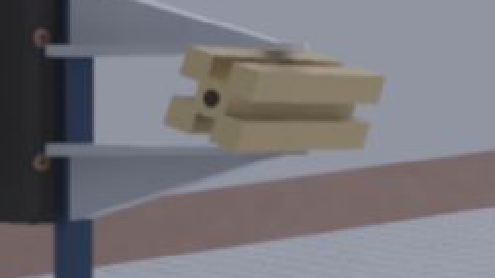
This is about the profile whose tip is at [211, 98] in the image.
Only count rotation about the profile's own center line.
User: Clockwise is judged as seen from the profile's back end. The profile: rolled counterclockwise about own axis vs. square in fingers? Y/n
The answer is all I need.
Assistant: Yes

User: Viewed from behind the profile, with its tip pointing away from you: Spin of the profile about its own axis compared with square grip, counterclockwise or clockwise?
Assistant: Counterclockwise

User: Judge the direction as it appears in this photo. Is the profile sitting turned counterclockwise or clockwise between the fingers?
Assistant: Clockwise

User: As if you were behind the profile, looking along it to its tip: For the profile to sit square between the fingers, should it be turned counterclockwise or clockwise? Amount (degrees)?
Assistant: 19.0° clockwise

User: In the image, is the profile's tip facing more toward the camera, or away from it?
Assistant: Toward
